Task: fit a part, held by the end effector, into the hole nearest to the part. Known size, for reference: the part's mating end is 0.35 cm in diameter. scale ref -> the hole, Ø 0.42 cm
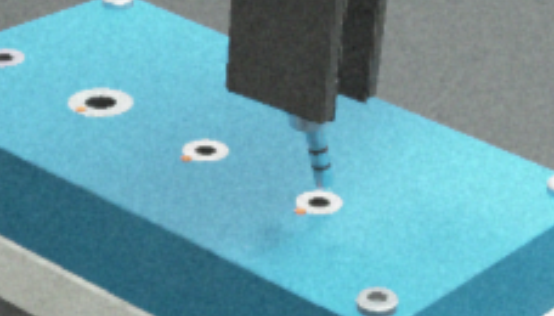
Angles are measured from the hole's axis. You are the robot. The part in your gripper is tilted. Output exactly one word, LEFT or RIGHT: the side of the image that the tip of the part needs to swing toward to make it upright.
LEFT
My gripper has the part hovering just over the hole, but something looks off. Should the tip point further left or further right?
Further left.
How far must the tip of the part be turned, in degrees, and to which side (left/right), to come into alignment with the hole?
10 degrees, left
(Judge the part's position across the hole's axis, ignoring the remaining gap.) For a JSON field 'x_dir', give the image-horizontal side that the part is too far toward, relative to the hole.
right
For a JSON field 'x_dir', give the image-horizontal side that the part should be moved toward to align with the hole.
left
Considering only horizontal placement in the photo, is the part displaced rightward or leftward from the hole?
It's displaced rightward.
